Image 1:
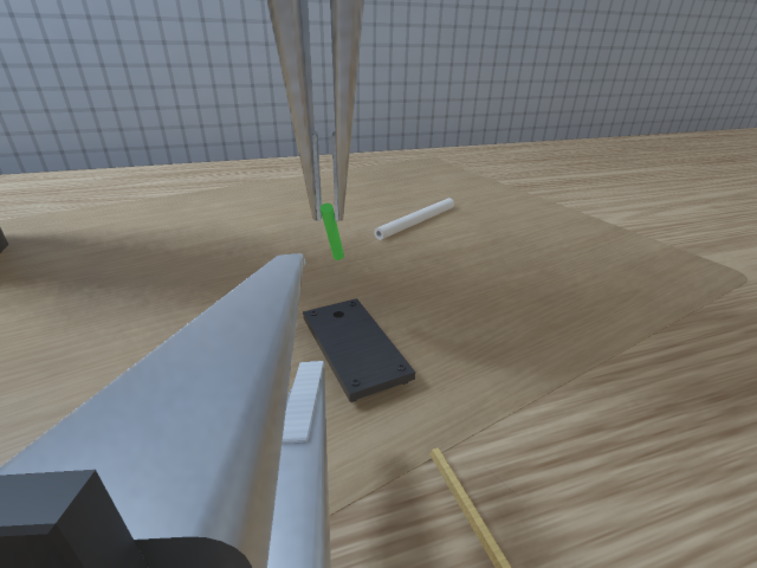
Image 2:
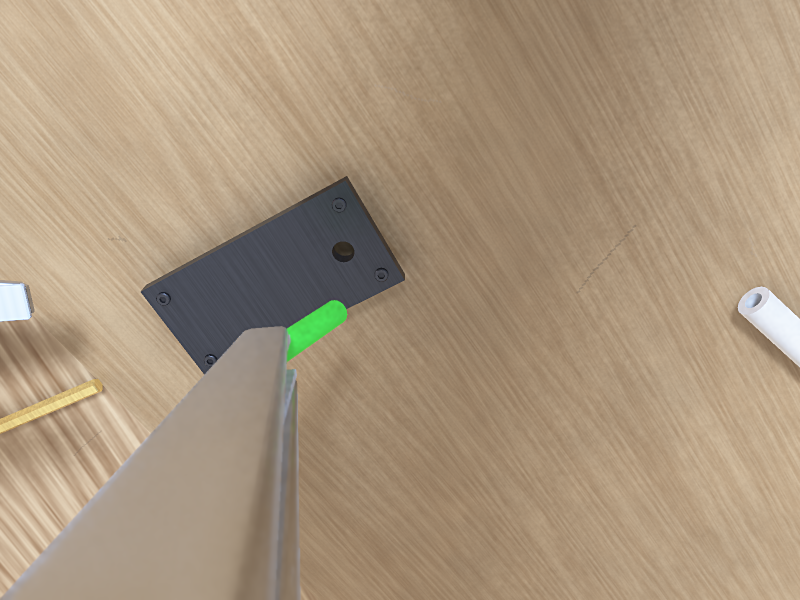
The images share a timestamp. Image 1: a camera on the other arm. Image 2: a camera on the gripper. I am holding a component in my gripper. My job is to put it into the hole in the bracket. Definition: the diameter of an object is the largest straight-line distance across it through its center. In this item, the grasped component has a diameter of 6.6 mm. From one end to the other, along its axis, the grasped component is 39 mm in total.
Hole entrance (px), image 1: (338, 314)
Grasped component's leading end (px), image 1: (338, 255)
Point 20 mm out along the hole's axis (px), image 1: (337, 287)
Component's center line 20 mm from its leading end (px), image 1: (332, 232)
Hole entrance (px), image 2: (343, 251)
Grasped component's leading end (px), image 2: (336, 312)
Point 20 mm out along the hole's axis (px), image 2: (337, 277)
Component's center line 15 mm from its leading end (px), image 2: (306, 332)
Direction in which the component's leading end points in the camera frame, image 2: [0.42, -0.32, 0.85]
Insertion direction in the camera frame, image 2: [0.01, -0.43, 0.90]
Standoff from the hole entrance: 40.7 mm
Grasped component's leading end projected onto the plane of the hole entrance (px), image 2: (348, 255)
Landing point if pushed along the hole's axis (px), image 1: (340, 313)
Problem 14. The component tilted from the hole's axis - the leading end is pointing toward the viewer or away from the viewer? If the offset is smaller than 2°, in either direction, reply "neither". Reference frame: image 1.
Away
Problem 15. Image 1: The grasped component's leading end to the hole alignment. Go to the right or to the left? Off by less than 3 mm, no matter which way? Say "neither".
neither
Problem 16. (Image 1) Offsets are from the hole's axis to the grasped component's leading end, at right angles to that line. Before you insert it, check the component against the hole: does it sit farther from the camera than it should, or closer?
Farther
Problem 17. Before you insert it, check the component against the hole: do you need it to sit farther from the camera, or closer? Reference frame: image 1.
Closer
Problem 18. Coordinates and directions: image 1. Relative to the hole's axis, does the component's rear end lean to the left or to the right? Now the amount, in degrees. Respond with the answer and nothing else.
8° left
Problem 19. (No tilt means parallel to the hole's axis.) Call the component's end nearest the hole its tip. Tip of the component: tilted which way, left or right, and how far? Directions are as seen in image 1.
8° to the right
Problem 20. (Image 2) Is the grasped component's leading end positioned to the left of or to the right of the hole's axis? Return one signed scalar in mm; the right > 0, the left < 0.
1.7
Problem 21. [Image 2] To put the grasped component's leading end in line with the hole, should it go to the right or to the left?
Left
